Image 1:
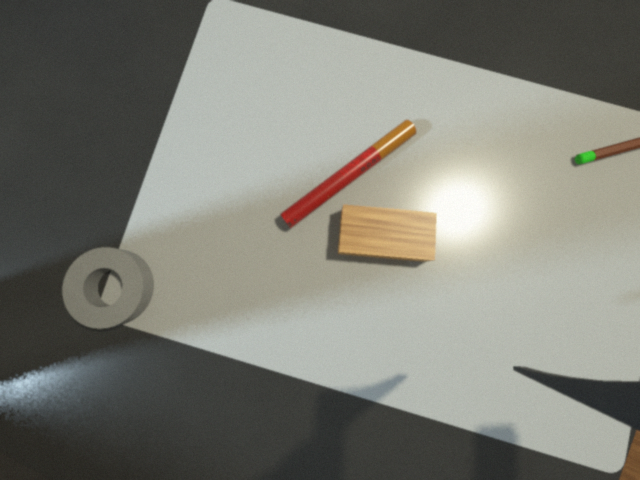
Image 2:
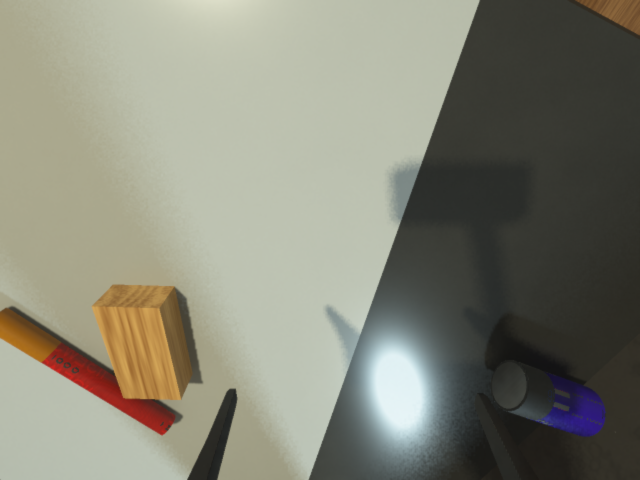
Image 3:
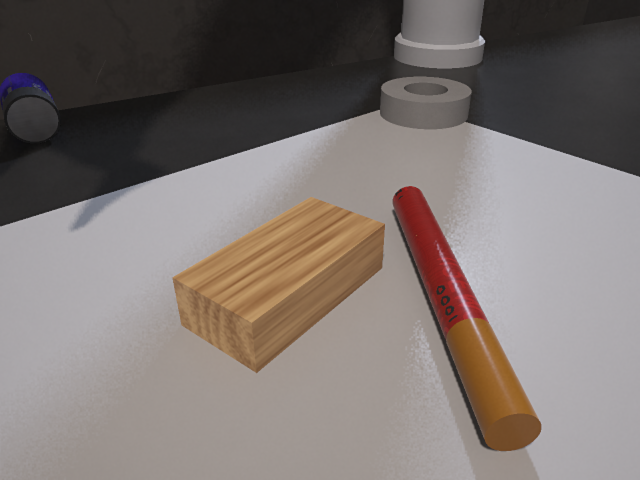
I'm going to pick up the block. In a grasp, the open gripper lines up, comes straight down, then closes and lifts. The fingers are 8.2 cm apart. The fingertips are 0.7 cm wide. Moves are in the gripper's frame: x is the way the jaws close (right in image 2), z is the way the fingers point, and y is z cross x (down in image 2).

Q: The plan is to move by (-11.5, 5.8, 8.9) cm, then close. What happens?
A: It's held firmly, and lifts cleanly.

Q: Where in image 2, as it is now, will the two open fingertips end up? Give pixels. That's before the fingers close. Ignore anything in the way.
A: (105, 336) and (228, 337)

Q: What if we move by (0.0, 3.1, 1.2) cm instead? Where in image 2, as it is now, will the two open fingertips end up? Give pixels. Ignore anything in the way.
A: (251, 419) and (449, 423)

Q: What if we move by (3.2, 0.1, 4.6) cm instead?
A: (328, 313) and (506, 315)

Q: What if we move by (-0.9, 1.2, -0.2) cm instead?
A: (212, 420) and (444, 425)

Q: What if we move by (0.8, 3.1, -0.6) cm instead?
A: (262, 465) and (485, 470)

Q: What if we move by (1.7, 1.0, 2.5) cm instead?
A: (293, 360) and (489, 363)

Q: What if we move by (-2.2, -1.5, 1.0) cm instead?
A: (177, 339) and (411, 343)

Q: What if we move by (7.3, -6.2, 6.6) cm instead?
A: (425, 168) and (618, 169)

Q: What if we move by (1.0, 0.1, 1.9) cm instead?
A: (273, 355) and (481, 359)
